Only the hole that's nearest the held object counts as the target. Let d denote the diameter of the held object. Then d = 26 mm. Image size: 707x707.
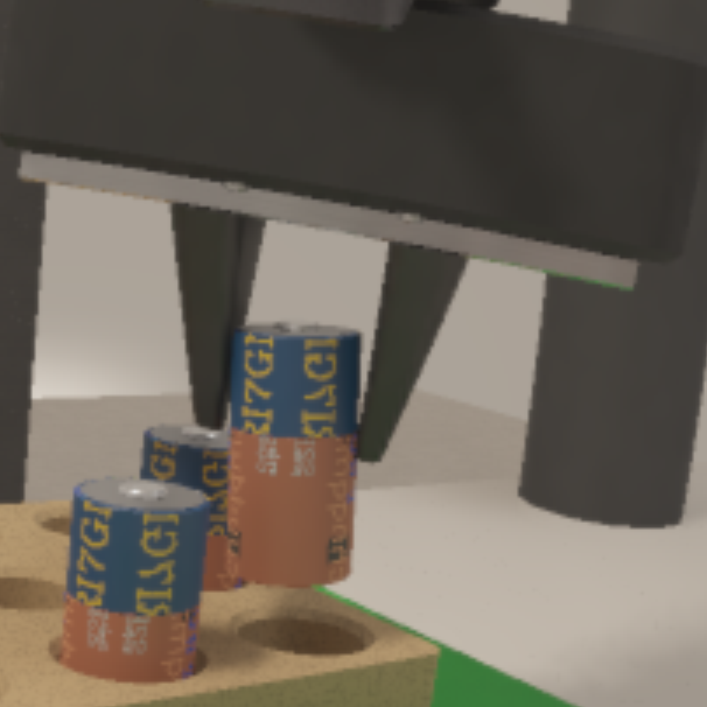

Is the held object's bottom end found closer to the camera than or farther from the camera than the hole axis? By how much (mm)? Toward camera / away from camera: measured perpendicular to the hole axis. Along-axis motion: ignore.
Hard to tell from this view: probably between 6.0 mm closer and 4.0 mm farther. A closer look or another angle would help.
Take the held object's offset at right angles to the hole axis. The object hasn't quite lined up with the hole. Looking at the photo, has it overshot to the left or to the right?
It has overshot to the left.
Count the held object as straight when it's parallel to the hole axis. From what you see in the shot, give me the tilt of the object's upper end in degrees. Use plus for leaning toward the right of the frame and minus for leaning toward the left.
-4°
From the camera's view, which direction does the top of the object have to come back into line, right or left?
Right
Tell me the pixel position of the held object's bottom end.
(288, 571)
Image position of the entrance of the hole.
(302, 630)
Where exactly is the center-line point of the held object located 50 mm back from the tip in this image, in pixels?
(297, 329)
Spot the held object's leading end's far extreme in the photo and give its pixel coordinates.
(290, 555)
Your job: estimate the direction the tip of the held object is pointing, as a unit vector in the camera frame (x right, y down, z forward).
[-0.01, 0.98, 0.21]
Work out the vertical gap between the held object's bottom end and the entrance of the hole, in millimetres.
13.1 mm
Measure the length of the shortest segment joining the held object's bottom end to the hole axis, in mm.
4.8 mm
